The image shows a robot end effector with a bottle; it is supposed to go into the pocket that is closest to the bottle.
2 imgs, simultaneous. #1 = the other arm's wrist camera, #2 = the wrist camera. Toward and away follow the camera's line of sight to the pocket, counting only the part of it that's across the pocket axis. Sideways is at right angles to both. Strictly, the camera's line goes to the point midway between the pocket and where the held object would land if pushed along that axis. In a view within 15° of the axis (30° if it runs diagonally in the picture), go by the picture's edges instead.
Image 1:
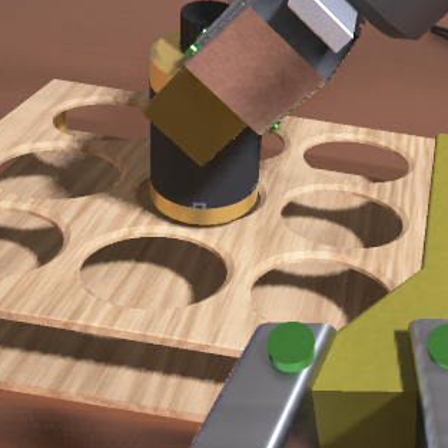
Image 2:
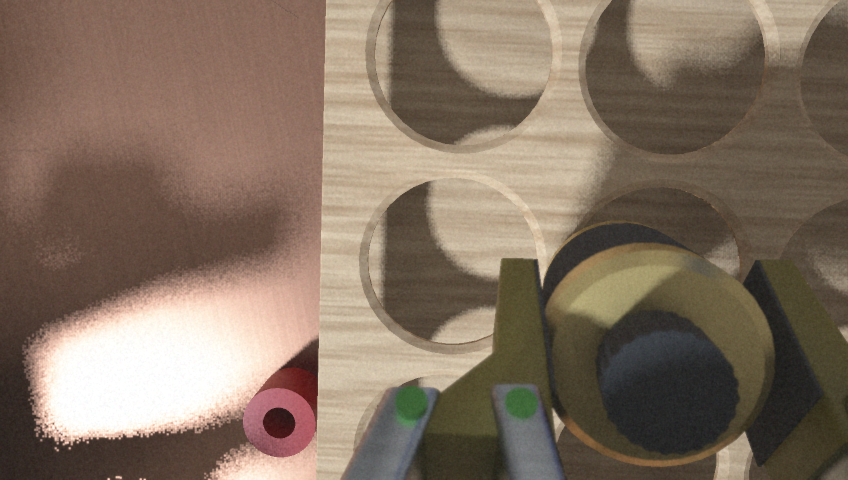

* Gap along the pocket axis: 3.8 mm
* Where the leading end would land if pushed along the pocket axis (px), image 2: (611, 288)
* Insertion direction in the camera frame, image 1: [-0.13, 0.92, 0.37]
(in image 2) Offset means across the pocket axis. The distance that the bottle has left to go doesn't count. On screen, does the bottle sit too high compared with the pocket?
No
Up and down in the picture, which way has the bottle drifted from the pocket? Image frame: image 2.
Down
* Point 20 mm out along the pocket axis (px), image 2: (689, 291)
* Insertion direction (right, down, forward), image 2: [0.04, -0.14, 0.99]
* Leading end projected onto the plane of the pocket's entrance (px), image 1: (203, 206)
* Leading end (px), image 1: (204, 196)
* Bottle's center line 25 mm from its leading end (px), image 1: (206, 133)
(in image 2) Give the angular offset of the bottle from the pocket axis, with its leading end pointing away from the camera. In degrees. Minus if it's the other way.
8
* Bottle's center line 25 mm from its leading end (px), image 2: (629, 317)
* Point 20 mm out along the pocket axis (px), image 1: (203, 138)
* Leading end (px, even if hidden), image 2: (616, 292)
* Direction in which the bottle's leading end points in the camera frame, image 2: [0.20, -0.14, 0.97]
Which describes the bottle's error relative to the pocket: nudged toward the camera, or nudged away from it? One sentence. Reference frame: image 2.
It's nudged toward the camera.
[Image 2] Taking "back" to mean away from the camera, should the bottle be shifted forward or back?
back
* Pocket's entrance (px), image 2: (657, 274)
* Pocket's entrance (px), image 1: (199, 191)
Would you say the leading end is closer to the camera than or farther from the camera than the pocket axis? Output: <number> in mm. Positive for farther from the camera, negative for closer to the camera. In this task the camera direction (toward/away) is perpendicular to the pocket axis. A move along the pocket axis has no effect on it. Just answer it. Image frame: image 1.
-11.3
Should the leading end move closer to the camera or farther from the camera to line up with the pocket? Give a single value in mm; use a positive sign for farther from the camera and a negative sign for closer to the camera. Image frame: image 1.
11.3
